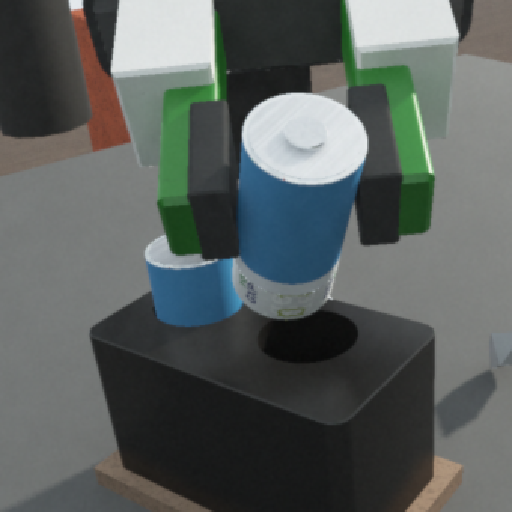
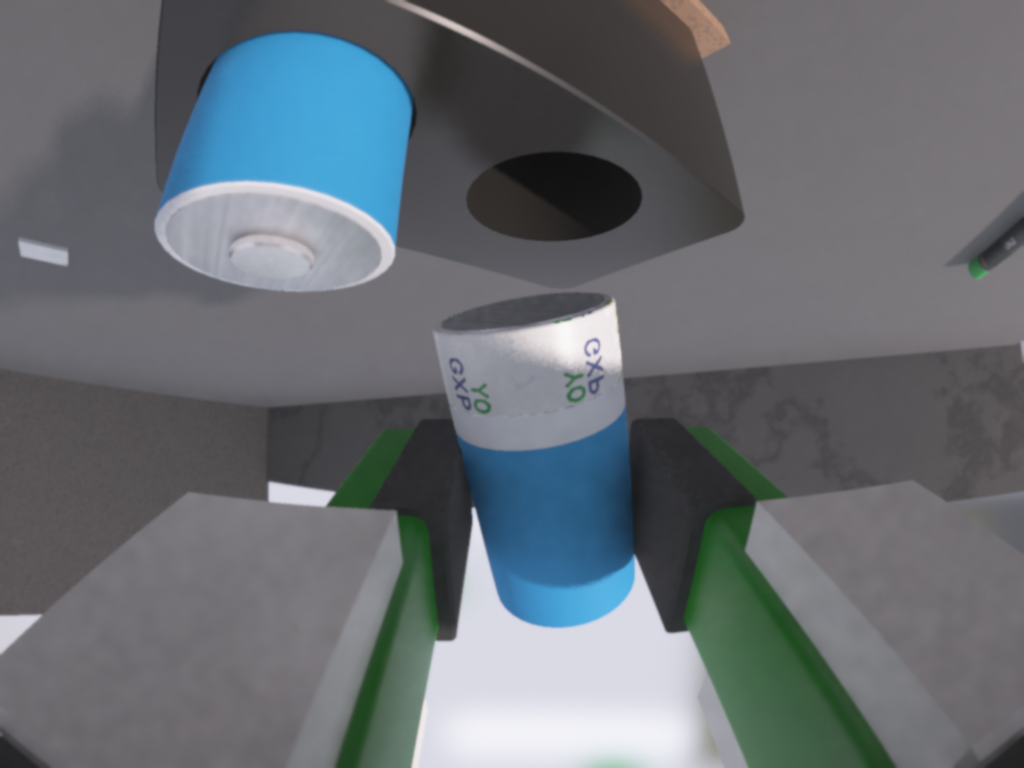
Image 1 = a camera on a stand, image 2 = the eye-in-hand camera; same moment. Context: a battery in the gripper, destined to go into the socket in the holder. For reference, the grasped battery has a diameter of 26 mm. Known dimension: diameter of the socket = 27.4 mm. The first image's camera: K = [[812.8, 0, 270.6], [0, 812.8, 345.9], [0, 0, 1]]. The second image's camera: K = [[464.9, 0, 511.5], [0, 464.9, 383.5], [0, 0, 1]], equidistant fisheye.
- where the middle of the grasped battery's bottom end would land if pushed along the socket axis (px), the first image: (288, 336)
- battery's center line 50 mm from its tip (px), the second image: (565, 577)
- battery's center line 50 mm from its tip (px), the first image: (305, 136)
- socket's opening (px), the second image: (554, 203)
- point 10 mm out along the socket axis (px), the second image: (556, 261)
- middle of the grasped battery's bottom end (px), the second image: (522, 308)
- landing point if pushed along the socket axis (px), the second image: (521, 201)
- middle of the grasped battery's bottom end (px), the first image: (282, 278)
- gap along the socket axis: 17.7 mm

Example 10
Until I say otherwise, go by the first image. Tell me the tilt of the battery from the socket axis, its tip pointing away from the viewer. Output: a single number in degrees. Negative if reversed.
27

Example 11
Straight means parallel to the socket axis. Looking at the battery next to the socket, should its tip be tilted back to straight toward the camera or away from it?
Its tip should be tilted back toward the camera.
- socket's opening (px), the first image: (307, 335)
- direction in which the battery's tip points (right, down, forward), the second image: [-0.17, -0.93, -0.31]

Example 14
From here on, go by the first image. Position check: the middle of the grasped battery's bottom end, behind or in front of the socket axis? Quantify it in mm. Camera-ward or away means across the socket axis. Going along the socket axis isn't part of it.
behind, 0.5 mm
